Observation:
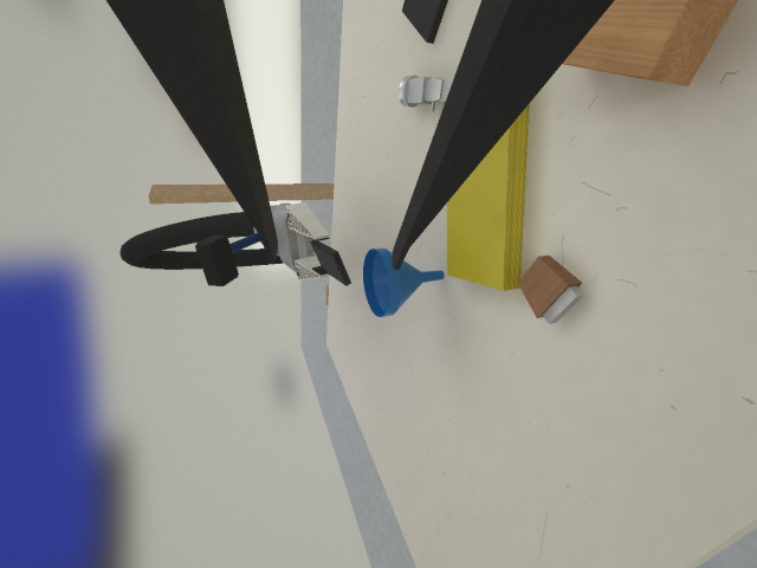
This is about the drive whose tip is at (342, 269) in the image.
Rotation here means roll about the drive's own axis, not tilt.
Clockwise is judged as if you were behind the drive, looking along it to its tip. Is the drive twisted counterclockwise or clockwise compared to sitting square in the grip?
clockwise
